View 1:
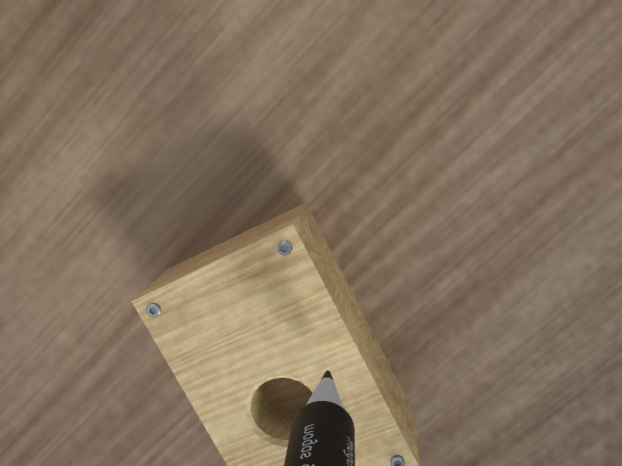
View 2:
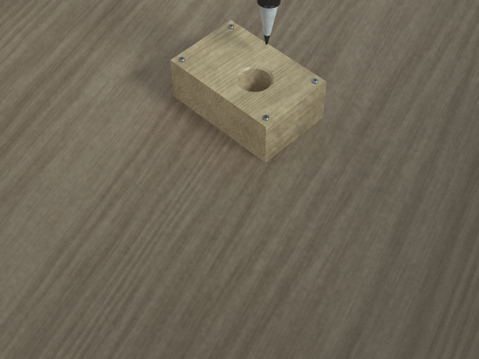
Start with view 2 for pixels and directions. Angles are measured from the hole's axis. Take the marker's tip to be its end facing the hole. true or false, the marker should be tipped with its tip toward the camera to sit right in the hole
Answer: false
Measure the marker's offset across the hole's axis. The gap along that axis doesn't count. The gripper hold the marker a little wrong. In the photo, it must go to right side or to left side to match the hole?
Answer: Left side
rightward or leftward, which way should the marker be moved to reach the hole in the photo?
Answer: leftward
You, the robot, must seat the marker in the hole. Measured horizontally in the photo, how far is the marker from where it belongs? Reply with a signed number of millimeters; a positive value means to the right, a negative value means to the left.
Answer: +8 mm
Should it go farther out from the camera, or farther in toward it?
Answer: Farther in toward the camera, 23 mm.
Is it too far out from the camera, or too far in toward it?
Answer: Too far out from the camera, 23 mm.
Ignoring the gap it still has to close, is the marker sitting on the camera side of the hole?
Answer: No
